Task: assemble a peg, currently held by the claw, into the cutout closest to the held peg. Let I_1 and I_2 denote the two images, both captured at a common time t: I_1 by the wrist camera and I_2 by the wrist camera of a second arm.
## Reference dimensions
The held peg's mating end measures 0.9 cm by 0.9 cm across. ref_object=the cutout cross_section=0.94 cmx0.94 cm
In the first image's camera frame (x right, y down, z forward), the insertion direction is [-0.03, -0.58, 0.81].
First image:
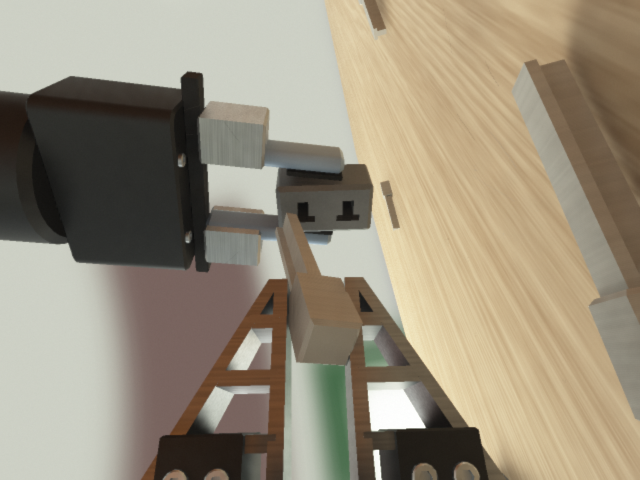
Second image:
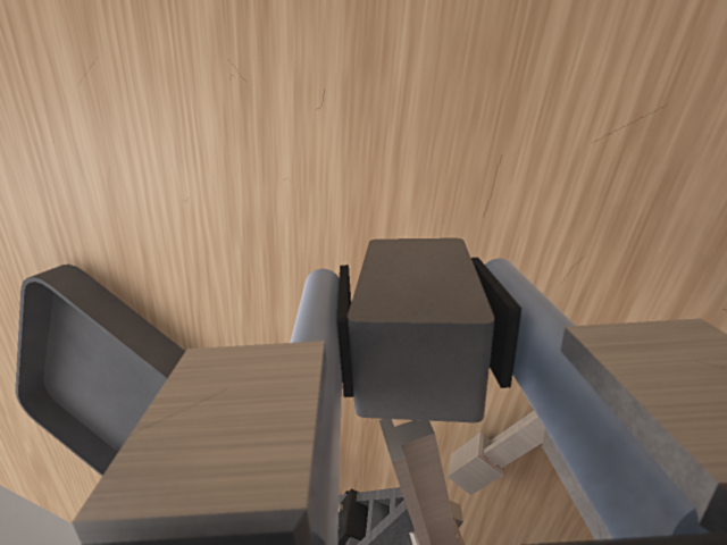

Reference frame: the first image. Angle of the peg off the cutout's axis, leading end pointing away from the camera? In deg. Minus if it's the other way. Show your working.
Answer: Leading end at (288, 224)
50 mm back along its center line: (313, 295)
If it were straight, that would be at (283, 320)
The difference has a component of 22.1 px toward the camera
At about 2.54 px/mm, that's 22.1 / 2.54 = 8.7 mm
Its tail end leans asin(8.7 / 50) = 10° that way, so its leading end points away from the camera
=> 10

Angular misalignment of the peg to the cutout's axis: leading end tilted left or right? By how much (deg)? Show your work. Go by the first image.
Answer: Leading end at (288, 224)
50 mm back along its center line: (313, 295)
If it were straight, that would be at (283, 320)
The difference has a component of 28.6 px right
At about 3.59 px/mm, that's 28.6 / 3.59 = 8.0 mm
Its tail end leans asin(8.0 / 50) = 9° that way, so its leading end points left
=> 9° left

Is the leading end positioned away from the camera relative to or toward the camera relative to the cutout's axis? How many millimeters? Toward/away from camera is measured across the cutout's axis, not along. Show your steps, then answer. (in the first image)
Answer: The first image: leading end at (288, 224), cutout at (303, 212)
The second image: leading end at (408, 432), cutout at (415, 386)
Let g be the gap along the axis, d the offset away from the first image's camera, and s the offset to the right in the first image
s ≈ -5.5 mm
In the first image it looks 4.5 mm out along the axis: 0.52 g + 0.85 d + 0.03 s = 4.5
In the second image it looks 8.2 mm out along the axis: 0.77 g + 0.06 d - 0.64 s = 8.2
Solving: g = 5.9 mm, d = 1.9 mm
=> 1.9 mm away

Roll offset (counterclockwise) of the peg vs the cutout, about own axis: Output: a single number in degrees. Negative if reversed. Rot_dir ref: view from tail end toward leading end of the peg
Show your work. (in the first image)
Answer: Across its leading end, its midline runs from (277, 222) to (299, 225)
Matched to the cutout, that would run from (277, 225) to (300, 222)
So it's rolled about 18° clockwise
=> -18

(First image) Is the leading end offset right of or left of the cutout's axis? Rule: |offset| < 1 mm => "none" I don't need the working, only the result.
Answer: left

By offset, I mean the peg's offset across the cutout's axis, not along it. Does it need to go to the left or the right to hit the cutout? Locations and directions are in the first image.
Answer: right
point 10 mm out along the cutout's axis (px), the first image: (303, 226)
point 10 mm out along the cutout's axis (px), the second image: (415, 426)
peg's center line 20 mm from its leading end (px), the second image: (423, 488)
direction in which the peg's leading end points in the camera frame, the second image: [-0.23, -0.81, -0.53]
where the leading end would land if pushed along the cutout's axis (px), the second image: (407, 407)
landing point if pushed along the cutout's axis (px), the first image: (289, 216)
